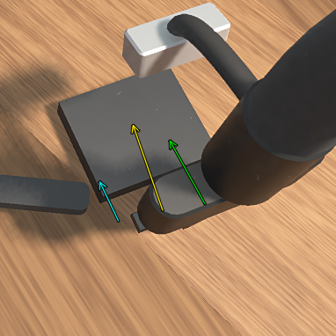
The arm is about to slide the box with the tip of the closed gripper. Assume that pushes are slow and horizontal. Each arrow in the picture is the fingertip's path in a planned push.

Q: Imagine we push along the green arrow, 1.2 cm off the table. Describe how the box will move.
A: It slides, and turns counterclockwise by about 10° (seen from above).
